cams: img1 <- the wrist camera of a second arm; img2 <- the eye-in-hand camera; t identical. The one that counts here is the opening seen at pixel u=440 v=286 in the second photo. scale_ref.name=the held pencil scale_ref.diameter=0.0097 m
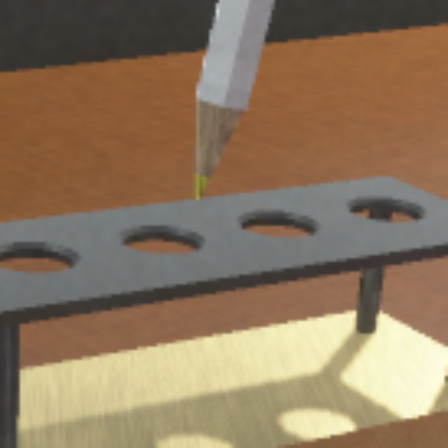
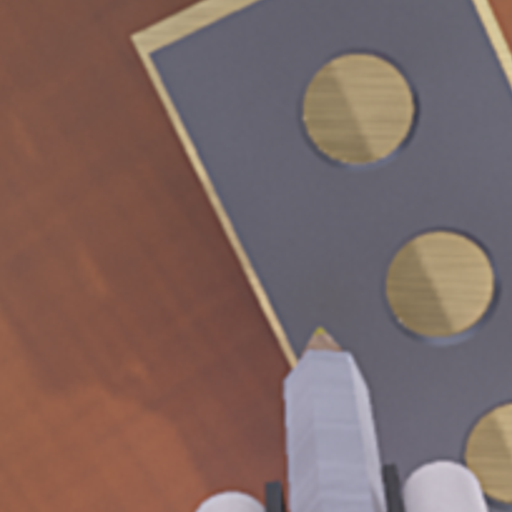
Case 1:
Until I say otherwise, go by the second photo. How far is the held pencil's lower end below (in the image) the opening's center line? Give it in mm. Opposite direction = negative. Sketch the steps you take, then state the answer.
Leading end at [319, 331], opening at [440, 286]
Gap along the axis ≈ 12.9 mm
Pushed straight in, it lands at [320, 313]
Its miss has a component of 27.8 px down in the image
Scale that way ≈ 7.14 px/mm
Offset = 27.8 / 7.14 = 3.9 mm
Answer: 3.9

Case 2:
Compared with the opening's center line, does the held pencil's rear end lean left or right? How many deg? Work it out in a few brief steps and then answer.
Leading end at [319, 331]
30 mm back along its center line: [330, 431]
If it were straight, that would be at [318, 384]
The difference has a component of 13.1 px right
At about 9.11 px/mm, that's 13.1 / 9.11 = 1.4 mm
Its rear end leans asin(1.4 / 30) = 3° that way, so its leading end points left
Answer: 3 degrees right

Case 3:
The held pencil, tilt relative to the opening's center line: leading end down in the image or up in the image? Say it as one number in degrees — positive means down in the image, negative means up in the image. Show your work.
Leading end at [319, 331]
30 mm back along its center line: [330, 431]
If it were straight, that would be at [318, 384]
The difference has a component of 47.8 px down in the image
At about 8.8 px/mm, that's 47.8 / 8.8 = 5.4 mm
Its rear end leans asin(5.4 / 30) = 10° that way, so its leading end points up in the image
Answer: -10

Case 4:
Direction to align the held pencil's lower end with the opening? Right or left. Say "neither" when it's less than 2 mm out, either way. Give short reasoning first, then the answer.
Leading end at [319, 331], opening at [440, 286]
Gap along the axis ≈ 12.9 mm
Pushed straight in, it lands at [320, 313]
Its miss has a component of 119.4 px left
Scale that way ≈ 7.3 px/mm
Offset = 119.4 / 7.3 = 16.4 mm
Answer: Right
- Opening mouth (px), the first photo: [161, 239]
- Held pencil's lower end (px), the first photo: [196, 198]
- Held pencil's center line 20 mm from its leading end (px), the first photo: [225, 84]
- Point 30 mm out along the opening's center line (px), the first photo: [171, 77]
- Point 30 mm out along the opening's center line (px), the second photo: [459, 328]
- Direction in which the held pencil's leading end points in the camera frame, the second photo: [0.00, -0.35, 0.94]
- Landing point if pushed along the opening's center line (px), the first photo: [191, 269]

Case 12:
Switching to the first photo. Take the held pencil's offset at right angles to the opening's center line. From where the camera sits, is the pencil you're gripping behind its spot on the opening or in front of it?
In front

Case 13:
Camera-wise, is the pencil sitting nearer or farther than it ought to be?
nearer
